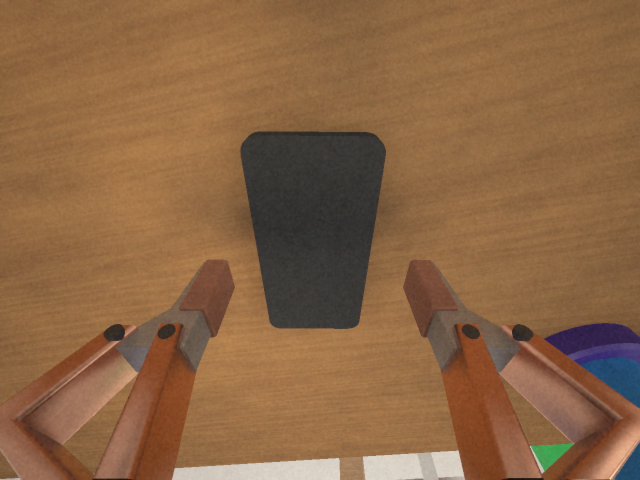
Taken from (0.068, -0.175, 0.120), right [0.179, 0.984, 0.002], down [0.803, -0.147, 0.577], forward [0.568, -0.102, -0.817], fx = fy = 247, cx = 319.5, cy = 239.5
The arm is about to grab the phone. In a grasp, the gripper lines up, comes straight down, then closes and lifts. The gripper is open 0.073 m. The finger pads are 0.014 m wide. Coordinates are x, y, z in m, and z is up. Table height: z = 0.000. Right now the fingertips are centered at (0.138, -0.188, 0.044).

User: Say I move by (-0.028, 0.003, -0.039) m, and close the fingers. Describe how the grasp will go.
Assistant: It's held firmly, and lifts cleanly.

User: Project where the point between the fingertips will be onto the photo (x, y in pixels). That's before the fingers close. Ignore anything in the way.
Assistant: (314, 174)

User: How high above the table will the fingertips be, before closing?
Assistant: 0.005 m

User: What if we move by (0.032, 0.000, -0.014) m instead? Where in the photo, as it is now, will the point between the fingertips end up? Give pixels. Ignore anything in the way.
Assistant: (330, 299)

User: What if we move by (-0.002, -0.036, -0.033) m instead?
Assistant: (252, 238)

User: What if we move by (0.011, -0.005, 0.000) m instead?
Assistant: (313, 293)

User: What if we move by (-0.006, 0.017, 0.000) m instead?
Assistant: (357, 258)

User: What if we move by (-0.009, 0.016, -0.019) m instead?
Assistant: (351, 225)

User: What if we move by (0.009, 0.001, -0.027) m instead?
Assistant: (323, 251)

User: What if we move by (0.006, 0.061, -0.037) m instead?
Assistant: (433, 218)
